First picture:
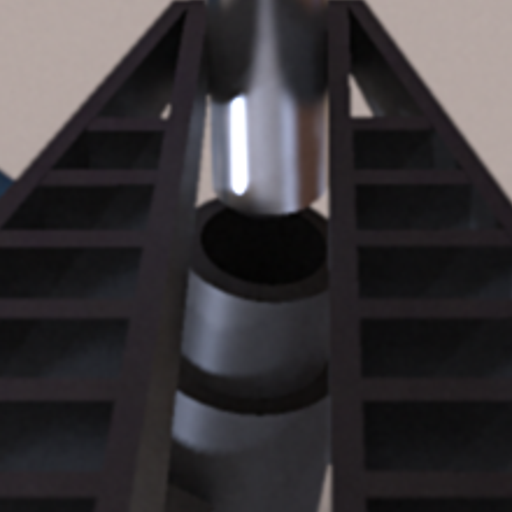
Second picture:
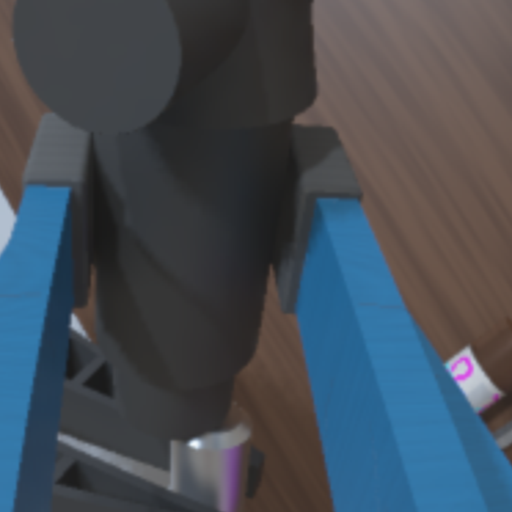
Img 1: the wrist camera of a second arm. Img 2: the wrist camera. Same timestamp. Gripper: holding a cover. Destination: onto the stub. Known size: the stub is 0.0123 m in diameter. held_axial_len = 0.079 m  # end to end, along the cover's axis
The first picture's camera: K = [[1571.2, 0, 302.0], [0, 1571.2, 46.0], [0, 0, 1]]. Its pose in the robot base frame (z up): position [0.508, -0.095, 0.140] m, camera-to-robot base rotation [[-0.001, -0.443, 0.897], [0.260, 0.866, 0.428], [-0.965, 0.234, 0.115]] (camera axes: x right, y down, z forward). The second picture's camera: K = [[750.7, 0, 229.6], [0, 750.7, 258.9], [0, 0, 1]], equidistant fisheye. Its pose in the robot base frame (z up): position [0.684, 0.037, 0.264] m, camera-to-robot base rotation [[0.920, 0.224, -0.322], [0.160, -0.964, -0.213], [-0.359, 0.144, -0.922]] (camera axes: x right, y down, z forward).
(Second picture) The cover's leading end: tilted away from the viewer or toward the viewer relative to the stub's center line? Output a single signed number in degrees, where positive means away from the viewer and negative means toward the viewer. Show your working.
If it were straight, the cover would be seen about 53° from end-on
It's seen about 43° from end-on
Its rear end leans 53 - 43 = 10° toward the viewer, so its leading end points away from the viewer
=> 10

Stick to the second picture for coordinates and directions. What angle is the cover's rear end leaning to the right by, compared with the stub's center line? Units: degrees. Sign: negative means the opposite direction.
2

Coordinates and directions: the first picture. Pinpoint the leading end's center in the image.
[263, 243]

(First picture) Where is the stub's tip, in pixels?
[270, 196]

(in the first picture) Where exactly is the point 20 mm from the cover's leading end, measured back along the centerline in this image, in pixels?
[240, 383]

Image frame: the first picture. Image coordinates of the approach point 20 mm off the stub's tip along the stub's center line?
[273, 348]

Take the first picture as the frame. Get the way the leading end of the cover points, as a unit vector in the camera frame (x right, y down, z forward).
[0.14, -0.84, -0.53]

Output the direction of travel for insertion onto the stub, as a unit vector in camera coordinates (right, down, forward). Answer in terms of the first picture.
[-0.01, -0.90, -0.44]

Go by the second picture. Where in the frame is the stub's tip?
[212, 414]

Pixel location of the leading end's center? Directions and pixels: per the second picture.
[172, 396]

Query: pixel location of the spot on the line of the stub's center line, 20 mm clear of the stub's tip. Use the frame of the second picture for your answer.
[220, 298]

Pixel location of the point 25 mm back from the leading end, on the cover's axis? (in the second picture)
[182, 263]

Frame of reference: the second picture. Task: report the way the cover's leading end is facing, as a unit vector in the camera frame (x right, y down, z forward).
[-0.10, 0.80, 0.59]

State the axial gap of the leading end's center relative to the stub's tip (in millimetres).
1.7

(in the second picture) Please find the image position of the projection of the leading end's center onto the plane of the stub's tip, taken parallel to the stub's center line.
[172, 404]

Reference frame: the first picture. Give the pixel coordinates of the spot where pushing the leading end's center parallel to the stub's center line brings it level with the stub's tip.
[263, 229]

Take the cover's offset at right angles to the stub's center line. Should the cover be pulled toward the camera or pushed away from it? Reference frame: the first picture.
pushed

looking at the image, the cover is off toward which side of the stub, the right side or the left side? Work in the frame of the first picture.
the left side
